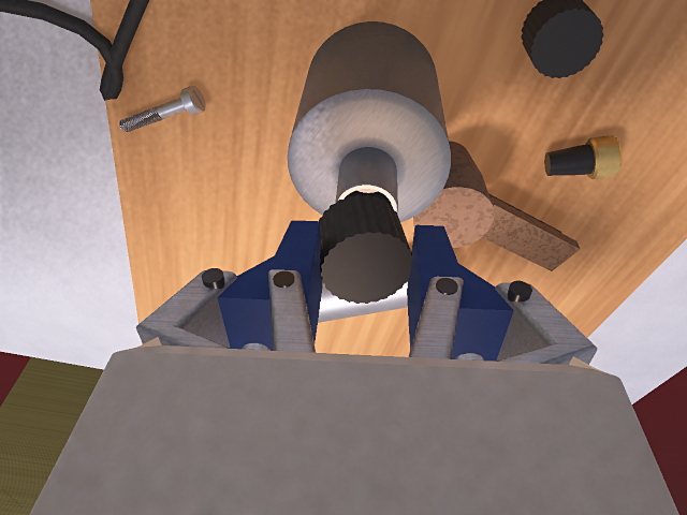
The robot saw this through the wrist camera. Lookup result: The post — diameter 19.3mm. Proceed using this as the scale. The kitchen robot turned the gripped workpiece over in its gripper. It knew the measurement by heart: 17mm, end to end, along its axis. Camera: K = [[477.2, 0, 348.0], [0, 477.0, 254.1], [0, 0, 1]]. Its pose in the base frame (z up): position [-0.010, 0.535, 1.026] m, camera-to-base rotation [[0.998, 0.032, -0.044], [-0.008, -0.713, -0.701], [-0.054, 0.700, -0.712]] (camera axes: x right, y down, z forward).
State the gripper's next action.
Tilt the gripped workpiece's rear end 10° left and 6° away from the camera, pivoting on its leading end. Shift the gripped workpiece 2.0 mm right and 1.3 mm away from the camera. Then push it straight on.
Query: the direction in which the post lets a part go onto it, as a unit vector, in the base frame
[0.00, 0.00, -1.00]
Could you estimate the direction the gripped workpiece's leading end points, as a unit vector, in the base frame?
[-0.18, -0.10, -0.98]
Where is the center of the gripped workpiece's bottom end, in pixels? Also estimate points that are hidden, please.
(358, 231)
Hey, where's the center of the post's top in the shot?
(366, 209)
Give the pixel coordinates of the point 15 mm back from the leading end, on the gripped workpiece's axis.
(366, 264)
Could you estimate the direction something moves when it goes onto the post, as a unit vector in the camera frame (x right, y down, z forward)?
[0.05, -0.70, 0.71]
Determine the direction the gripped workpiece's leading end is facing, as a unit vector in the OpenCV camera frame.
[-0.12, -0.62, 0.77]
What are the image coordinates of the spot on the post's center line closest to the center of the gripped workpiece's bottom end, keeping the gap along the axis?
(365, 234)
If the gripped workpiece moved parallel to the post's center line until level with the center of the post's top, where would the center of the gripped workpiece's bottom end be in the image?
(359, 206)
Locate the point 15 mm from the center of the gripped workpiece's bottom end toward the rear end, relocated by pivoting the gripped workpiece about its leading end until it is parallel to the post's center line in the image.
(356, 268)
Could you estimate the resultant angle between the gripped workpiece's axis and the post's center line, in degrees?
12°
